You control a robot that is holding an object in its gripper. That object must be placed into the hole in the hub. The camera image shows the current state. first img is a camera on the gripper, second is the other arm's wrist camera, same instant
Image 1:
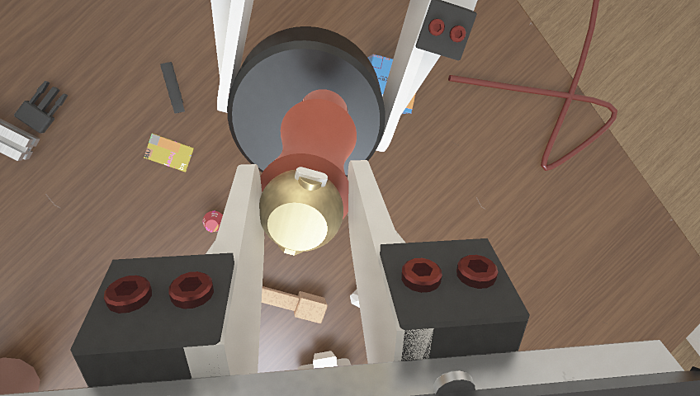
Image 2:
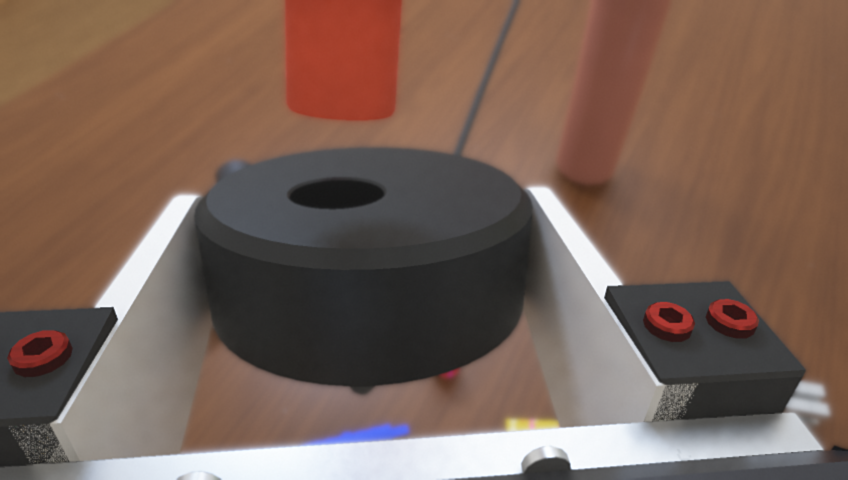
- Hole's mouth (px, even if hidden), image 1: (322, 118)
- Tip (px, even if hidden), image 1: (323, 111)
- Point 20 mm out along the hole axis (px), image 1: (321, 142)
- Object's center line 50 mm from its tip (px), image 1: (305, 190)
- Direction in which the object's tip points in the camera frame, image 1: [0.03, -0.56, 0.83]
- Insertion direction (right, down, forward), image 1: [-0.04, -0.56, 0.83]
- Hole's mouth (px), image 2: (337, 191)
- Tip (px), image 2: (341, 110)
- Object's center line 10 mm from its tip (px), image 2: (343, 40)
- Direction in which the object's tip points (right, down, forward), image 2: [-0.09, 0.92, 0.38]
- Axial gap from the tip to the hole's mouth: 16.1 mm
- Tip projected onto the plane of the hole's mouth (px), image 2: (346, 210)
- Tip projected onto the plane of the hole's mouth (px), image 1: (324, 94)
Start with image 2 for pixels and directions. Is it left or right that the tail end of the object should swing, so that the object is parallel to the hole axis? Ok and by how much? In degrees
Left, 4 degrees
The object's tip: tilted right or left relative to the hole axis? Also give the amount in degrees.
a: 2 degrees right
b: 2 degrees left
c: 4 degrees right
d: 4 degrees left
d
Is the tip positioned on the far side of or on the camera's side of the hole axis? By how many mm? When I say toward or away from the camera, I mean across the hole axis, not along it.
Camera's side, 9.6 mm
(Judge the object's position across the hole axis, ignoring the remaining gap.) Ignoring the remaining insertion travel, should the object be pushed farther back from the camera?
Yes.
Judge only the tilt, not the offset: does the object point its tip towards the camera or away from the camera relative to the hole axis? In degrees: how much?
Towards, 1 degree
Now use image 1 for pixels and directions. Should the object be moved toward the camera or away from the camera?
away from the camera
